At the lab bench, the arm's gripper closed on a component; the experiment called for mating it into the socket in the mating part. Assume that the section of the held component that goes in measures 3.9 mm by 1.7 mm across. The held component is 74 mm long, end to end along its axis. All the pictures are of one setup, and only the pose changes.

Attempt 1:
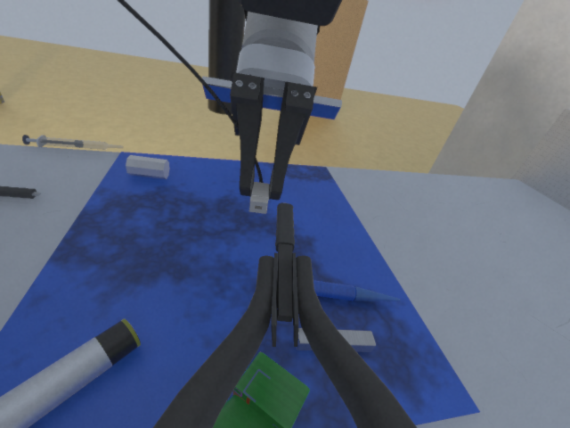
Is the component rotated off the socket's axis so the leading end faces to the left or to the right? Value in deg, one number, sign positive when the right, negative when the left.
0

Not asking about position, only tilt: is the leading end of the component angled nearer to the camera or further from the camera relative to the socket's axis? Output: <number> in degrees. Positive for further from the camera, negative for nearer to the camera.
0

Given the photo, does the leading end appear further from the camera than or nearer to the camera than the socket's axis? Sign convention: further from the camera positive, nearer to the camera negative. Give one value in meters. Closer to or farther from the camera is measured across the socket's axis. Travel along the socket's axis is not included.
-0.0084

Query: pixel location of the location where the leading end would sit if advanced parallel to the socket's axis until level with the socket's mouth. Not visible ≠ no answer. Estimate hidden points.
[285, 197]

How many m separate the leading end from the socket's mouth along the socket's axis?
0.0067 m

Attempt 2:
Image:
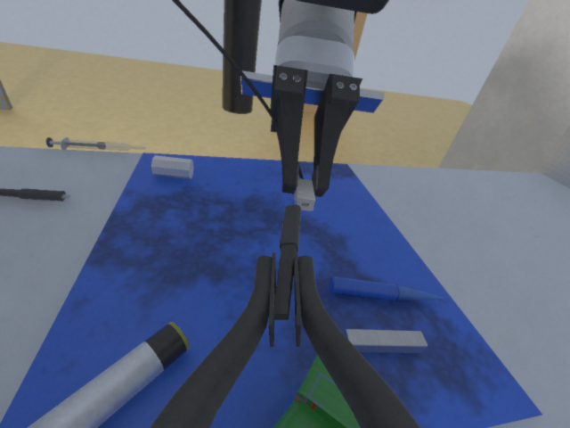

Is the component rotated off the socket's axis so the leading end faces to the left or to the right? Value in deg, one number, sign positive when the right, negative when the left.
5

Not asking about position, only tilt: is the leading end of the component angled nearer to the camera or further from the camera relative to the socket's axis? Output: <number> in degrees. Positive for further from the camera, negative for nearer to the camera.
2

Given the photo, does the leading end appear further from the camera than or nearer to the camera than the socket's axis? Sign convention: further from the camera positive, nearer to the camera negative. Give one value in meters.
-0.0016

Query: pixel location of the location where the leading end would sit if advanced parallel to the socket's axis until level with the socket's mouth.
[293, 203]

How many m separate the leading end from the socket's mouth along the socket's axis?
0.0030 m
